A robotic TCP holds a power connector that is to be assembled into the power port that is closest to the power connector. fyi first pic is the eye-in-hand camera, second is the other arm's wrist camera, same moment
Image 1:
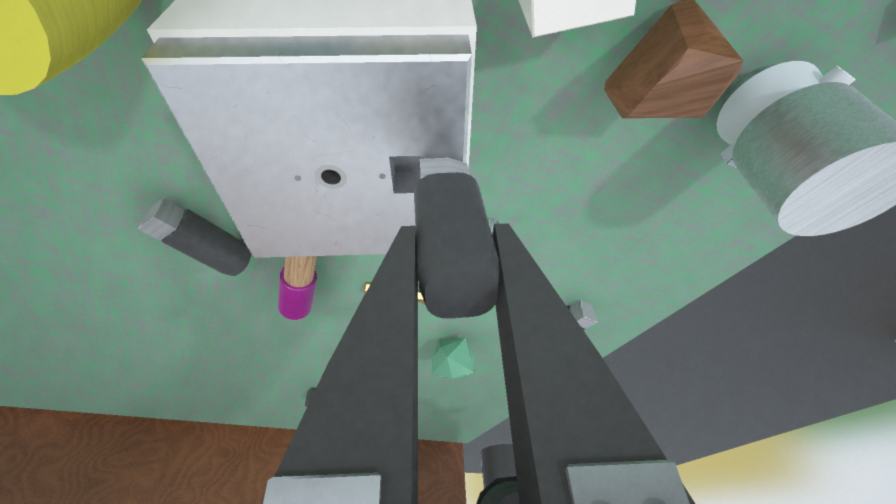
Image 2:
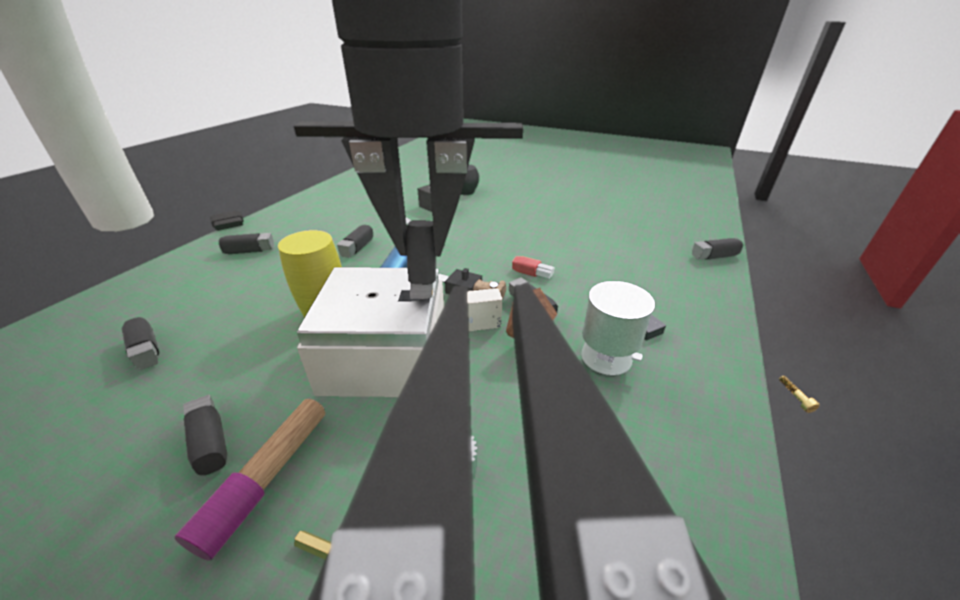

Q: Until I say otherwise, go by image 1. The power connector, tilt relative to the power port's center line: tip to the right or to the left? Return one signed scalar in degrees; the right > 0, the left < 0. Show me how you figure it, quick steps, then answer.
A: Tip at (443, 178)
50 mm back along its center line: (461, 293)
If it were straight, that would be at (450, 315)
The difference has a component of 9.4 px to the right
At about 4.25 px/mm, that's 9.4 / 4.25 = 2.2 mm
Its back end leans asin(2.2 / 50) = 3° that way, so its tip points to the left
Answer: -3

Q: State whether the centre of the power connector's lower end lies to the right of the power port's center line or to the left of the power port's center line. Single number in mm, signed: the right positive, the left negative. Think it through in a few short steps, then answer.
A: Tip at (443, 178), power port at (415, 175)
Gap along the axis ≈ 1.4 mm
Pushed straight in, it lands at (443, 175)
Its miss has a component of 28.4 px to the right
Scale that way ≈ 3.14 px/mm
Offset = 28.4 / 3.14 = 9.0 mm
Answer: 9.0

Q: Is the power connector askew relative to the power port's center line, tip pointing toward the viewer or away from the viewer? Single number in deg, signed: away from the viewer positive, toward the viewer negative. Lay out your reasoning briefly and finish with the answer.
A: Tip at (443, 178)
50 mm back along its center line: (461, 293)
If it were straight, that would be at (450, 315)
The difference has a component of 18.9 px toward the viewer
At about 2.29 px/mm, that's 18.9 / 2.29 = 8.3 mm
Its back end leans asin(8.3 / 50) = 10° that way, so its tip points away from the viewer
Answer: 10
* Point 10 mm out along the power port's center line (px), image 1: (414, 196)
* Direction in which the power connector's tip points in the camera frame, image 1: [-0.09, -0.66, 0.75]
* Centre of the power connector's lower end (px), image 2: (422, 294)
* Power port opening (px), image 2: (409, 295)
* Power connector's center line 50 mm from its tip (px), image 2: (421, 224)
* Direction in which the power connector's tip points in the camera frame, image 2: [-0.05, 0.88, 0.46]
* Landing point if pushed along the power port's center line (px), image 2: (422, 296)
